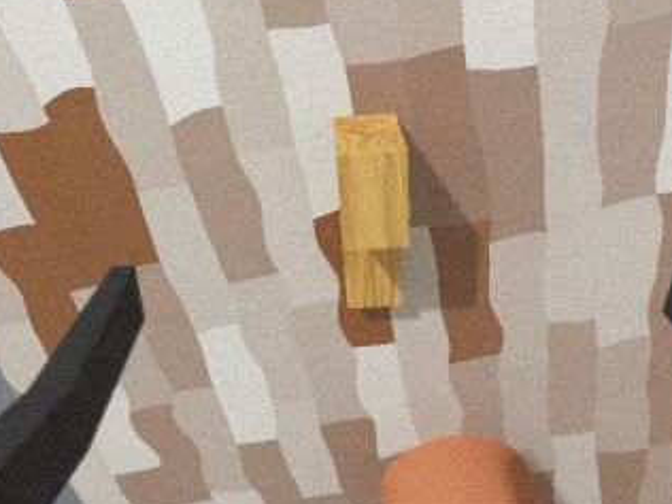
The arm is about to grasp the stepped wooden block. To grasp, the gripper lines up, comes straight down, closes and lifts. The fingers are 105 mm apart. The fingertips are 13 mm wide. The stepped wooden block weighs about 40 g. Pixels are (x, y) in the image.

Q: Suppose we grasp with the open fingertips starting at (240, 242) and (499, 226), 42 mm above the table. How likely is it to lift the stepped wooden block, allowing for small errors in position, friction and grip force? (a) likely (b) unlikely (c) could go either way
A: c
